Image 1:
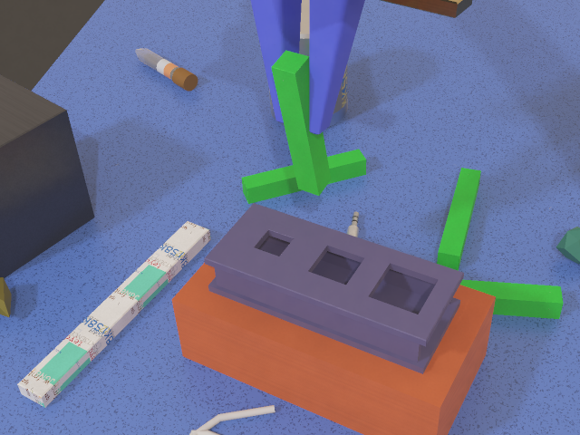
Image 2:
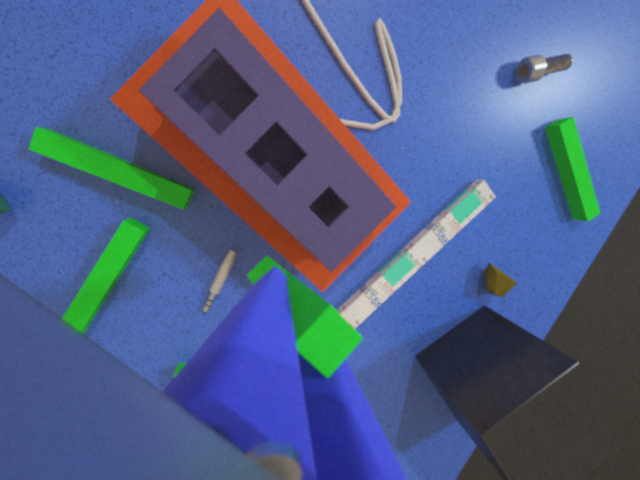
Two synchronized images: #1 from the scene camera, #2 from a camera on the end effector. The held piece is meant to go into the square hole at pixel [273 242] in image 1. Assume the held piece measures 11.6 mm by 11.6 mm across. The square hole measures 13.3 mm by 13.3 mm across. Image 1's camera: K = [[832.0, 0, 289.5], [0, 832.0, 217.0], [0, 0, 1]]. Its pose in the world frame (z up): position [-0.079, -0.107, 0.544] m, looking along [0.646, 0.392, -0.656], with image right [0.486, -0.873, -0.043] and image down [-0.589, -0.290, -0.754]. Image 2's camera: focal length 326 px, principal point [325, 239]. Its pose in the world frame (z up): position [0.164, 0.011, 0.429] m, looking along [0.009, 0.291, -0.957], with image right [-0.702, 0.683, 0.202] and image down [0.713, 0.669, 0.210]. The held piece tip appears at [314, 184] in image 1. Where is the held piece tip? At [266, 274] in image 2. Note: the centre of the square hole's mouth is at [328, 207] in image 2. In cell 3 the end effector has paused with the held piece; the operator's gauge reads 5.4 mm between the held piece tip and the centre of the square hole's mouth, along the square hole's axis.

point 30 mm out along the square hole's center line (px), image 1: [269, 191]
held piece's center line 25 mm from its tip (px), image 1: [307, 147]
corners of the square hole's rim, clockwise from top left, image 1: [268, 229], [293, 238], [279, 256], [253, 247]
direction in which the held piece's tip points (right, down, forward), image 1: [0.16, 0.64, 0.75]
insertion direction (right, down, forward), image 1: [0.04, 0.75, 0.66]
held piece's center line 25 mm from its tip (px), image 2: [278, 287]
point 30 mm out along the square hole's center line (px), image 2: [346, 217]
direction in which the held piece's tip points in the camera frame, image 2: [-0.35, -0.09, 0.93]
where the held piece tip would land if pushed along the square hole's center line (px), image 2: [265, 270]
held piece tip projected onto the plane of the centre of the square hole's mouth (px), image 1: [315, 192]
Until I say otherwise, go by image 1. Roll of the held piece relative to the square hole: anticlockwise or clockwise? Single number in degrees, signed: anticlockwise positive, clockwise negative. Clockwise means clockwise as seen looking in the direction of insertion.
-3
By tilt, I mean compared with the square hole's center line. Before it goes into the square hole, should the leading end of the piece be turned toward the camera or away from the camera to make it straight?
toward
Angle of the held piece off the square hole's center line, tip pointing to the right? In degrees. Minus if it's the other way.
7
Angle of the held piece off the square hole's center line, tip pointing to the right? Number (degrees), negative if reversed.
7
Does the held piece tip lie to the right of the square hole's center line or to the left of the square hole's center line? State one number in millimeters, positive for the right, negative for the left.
20.5
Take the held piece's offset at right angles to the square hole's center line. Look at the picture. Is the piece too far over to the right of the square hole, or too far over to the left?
right
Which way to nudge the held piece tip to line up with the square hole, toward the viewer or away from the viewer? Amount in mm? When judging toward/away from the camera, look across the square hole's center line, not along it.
34.0 mm toward
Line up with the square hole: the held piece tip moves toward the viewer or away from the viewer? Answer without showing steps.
toward
